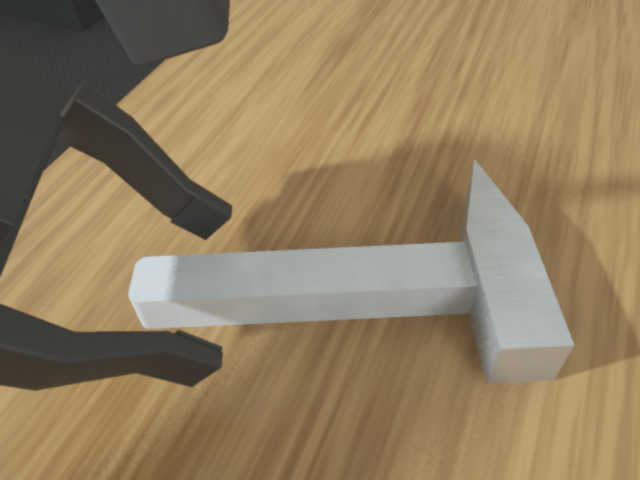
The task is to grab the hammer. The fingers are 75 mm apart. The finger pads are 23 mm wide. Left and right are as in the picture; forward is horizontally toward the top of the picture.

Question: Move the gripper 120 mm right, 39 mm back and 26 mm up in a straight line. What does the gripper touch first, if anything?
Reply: Nothing
